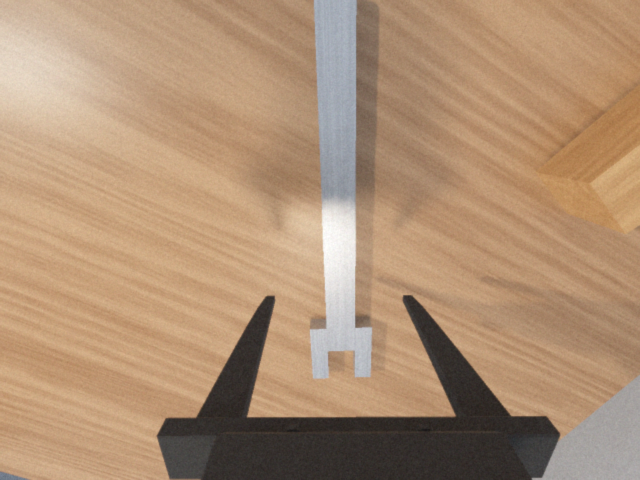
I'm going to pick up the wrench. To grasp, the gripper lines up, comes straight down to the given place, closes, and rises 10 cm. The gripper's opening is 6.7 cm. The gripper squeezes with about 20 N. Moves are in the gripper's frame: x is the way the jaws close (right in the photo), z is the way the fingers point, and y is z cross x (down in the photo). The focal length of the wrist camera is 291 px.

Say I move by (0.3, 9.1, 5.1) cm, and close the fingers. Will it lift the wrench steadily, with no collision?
No.

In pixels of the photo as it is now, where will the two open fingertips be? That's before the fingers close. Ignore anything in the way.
(294, 361) and (378, 360)
